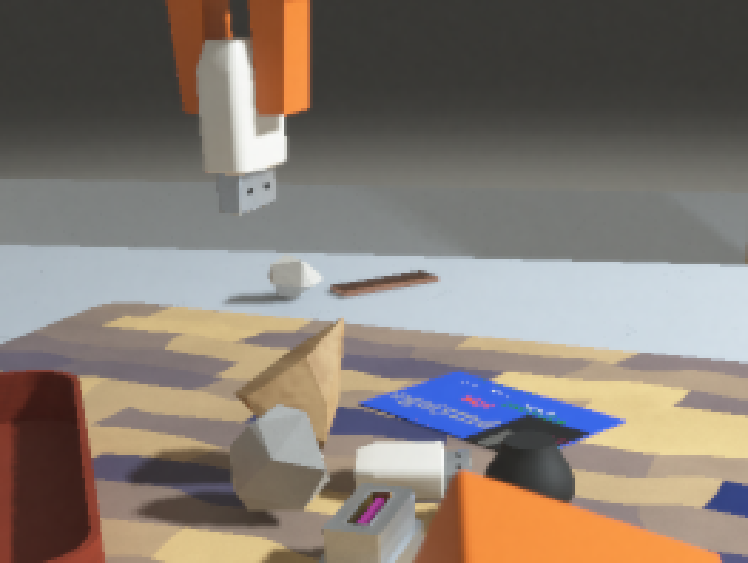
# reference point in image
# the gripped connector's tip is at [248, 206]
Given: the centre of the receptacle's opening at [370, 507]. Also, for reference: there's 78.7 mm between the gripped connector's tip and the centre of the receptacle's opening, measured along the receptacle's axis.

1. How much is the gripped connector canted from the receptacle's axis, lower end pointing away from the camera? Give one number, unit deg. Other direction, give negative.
-1.0
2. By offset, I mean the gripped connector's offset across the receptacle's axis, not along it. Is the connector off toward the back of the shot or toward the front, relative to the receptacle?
Toward the back
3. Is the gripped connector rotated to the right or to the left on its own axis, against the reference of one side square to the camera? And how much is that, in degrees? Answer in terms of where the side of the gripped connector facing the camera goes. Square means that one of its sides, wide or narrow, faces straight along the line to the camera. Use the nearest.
Left, 24.5 deg
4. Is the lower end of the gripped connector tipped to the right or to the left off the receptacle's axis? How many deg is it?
Left, 1.2 deg
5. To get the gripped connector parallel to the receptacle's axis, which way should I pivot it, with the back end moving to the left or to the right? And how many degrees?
Left, 1.2 deg
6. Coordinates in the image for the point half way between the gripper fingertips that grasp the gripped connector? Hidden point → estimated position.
[246, 110]
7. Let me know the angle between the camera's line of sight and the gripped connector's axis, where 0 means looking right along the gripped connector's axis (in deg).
81.1 deg
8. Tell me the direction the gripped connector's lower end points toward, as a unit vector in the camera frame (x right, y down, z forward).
[-0.01, 0.91, 0.42]
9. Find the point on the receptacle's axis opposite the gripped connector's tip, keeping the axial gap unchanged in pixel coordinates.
[358, 205]
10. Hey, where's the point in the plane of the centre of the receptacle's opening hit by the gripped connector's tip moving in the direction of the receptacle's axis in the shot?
[272, 508]
